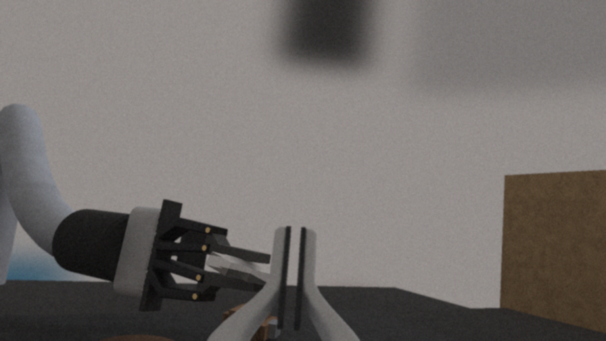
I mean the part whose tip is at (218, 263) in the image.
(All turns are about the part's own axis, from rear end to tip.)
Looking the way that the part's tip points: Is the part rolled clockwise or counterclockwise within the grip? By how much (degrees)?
counterclockwise, 15 degrees

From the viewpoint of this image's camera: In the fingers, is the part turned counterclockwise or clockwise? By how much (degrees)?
clockwise, 15 degrees
